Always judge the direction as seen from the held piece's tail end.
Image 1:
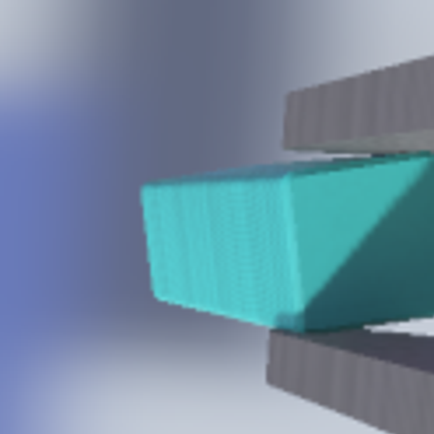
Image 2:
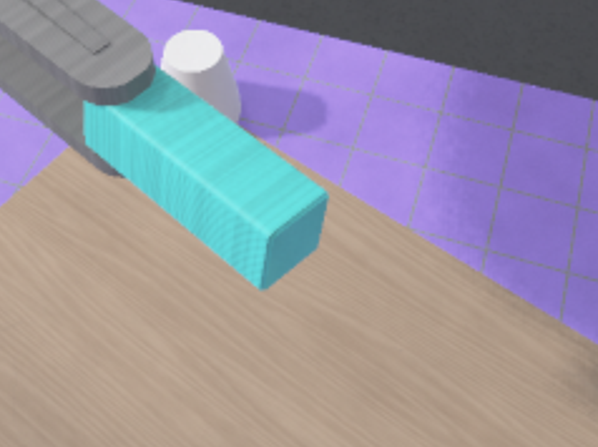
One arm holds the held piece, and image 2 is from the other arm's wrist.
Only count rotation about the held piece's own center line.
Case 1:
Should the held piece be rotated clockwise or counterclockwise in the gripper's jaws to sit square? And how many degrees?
10° clockwise
